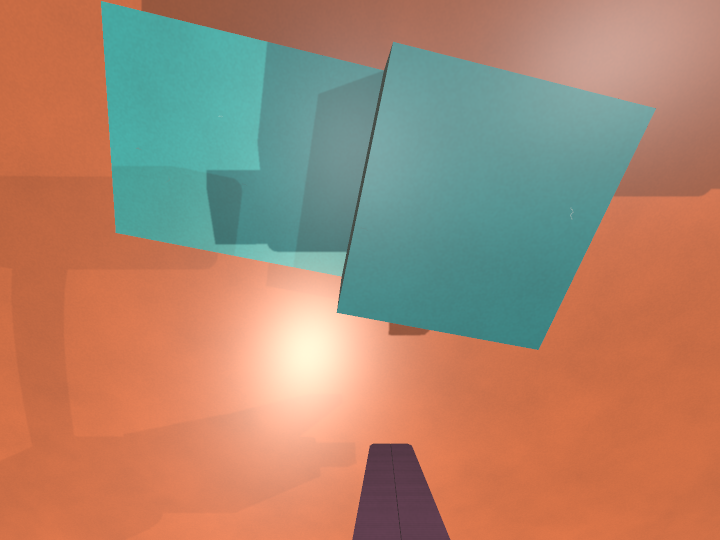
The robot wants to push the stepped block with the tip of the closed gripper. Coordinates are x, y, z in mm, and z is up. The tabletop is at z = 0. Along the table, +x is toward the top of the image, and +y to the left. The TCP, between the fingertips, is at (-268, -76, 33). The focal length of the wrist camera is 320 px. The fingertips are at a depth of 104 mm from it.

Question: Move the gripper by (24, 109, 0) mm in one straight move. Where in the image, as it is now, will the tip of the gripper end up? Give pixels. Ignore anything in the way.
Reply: (27, 387)

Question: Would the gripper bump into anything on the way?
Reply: No.
